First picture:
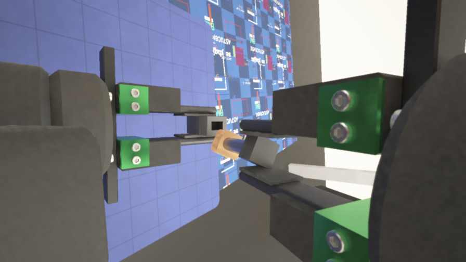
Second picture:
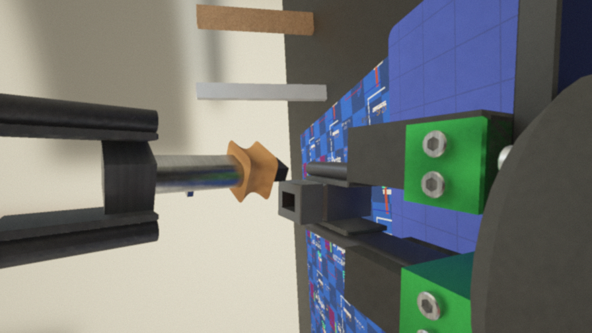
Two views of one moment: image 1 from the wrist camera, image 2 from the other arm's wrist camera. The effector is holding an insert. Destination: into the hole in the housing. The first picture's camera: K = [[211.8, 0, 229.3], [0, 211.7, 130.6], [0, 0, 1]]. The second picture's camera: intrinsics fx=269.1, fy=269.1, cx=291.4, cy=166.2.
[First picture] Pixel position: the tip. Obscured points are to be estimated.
[219, 142]
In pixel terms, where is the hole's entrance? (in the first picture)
[217, 125]
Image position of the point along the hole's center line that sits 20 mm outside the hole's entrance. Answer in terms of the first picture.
[233, 126]
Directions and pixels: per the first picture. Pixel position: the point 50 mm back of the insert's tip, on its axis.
[259, 151]
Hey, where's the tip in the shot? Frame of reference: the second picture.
[281, 168]
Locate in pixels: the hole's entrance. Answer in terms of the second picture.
[288, 201]
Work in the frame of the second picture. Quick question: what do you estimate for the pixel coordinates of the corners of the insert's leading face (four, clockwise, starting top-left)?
[277, 157], [289, 168], [285, 180], [274, 169]
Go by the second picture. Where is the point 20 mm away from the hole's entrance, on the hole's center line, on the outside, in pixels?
[237, 205]
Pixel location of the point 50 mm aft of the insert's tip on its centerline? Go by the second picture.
[124, 175]
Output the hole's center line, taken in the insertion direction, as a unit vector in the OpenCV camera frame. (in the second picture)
[0.87, -0.01, 0.49]
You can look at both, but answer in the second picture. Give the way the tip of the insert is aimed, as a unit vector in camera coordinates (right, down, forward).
[0.80, -0.03, 0.60]
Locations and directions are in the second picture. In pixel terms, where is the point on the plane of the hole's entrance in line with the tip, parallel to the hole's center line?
[289, 168]
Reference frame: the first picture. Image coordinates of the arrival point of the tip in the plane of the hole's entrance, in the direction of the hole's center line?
[216, 142]
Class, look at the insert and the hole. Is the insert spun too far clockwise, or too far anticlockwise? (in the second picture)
clockwise
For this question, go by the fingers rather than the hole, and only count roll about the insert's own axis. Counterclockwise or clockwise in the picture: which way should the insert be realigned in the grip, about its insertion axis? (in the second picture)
counterclockwise
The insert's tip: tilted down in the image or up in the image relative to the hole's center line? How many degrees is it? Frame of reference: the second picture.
Up, 2°
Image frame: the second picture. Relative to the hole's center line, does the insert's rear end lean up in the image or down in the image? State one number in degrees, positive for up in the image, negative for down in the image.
-2
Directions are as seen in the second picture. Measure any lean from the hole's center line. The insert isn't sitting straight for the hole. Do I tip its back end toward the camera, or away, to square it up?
Away
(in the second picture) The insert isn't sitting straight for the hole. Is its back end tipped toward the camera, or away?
Toward
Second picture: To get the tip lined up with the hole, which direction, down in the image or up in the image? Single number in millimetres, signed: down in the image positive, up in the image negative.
12
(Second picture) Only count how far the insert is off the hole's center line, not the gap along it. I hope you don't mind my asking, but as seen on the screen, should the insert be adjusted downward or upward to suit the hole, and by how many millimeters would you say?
Downward, 12 mm
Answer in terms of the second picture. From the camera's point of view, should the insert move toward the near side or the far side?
Toward the far side.
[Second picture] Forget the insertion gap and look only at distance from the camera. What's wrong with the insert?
Too close to the camera.
